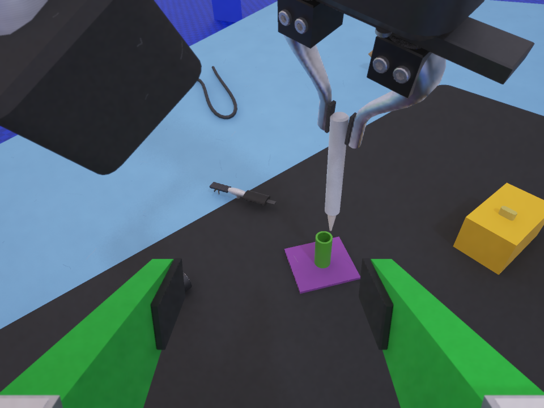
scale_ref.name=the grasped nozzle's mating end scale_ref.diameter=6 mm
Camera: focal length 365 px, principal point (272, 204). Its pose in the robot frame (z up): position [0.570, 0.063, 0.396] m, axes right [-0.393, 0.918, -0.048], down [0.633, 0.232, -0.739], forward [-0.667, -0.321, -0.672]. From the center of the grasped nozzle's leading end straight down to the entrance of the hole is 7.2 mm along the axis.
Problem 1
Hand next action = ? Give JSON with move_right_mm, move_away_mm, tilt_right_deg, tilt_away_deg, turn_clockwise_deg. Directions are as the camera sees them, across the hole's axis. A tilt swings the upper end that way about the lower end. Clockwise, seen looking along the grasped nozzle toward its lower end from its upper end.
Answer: {"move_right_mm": -3.7, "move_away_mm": 0.2, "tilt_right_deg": 0, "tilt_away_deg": 0, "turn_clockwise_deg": 0}
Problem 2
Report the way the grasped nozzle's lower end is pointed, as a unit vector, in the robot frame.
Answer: [-0.01, 0.00, -1.00]
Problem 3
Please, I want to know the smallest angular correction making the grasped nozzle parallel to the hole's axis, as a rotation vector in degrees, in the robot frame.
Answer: [0, -1, 0]
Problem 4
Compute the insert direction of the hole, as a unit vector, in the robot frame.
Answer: [0.00, 0.00, -1.00]
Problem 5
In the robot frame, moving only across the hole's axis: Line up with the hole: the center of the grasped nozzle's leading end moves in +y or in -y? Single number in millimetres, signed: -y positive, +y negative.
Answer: +3.7
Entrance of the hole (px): (324, 237)
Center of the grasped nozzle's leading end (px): (330, 230)
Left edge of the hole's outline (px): (317, 236)
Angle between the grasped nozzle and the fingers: 15.6 degrees
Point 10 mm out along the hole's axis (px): (324, 226)
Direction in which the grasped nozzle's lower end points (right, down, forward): [0.05, 0.73, 0.68]
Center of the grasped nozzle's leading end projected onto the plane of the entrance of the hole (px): (329, 238)
